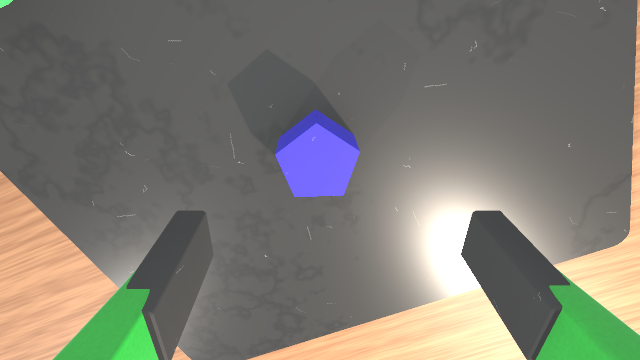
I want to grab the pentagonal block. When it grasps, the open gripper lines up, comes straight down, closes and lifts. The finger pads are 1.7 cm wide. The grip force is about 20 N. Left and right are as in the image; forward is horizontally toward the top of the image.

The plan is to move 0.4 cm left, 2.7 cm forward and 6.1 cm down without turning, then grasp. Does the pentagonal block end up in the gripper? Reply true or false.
false
